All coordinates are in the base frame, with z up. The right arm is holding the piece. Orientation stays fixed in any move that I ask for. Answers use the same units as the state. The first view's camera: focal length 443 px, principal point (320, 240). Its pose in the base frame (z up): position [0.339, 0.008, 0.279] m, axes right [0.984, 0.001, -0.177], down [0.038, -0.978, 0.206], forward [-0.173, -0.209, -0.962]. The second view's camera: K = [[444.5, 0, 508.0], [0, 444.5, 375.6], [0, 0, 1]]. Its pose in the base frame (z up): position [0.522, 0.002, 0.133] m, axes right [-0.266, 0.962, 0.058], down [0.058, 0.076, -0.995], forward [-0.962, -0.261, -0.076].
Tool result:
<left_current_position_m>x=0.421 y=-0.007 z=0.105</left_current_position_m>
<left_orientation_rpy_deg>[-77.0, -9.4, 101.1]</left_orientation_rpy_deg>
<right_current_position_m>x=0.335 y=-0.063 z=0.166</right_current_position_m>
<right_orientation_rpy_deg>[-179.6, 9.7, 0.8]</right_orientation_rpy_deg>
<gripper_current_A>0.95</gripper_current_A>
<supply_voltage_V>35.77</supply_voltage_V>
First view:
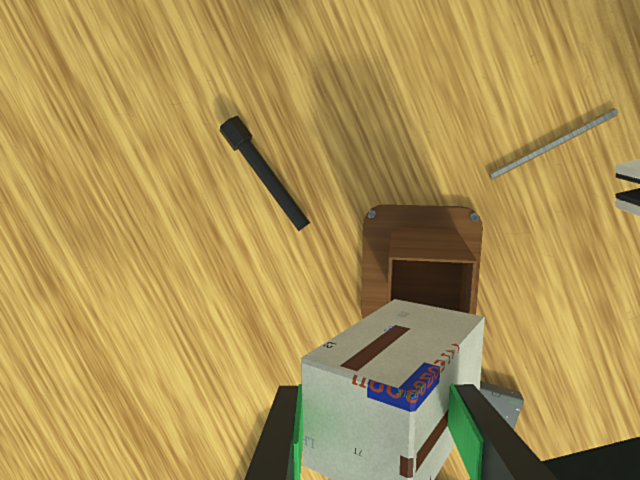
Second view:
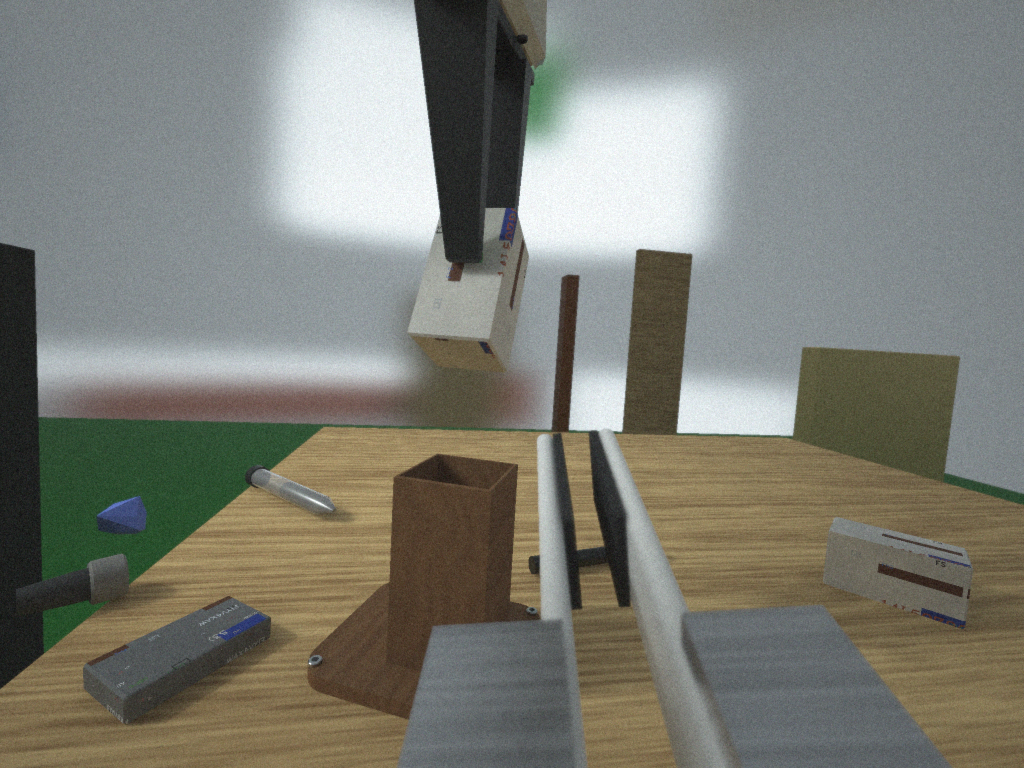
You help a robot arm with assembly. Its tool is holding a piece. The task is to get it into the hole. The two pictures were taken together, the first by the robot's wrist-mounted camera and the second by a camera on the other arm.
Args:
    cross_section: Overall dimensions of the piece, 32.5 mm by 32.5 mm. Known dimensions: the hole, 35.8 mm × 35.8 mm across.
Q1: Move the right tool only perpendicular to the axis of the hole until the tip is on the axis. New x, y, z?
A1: x=0.335 y=-0.060 z=0.166
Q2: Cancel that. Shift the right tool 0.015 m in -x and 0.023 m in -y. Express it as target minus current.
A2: x=-0.015 y=-0.023 z=0.000
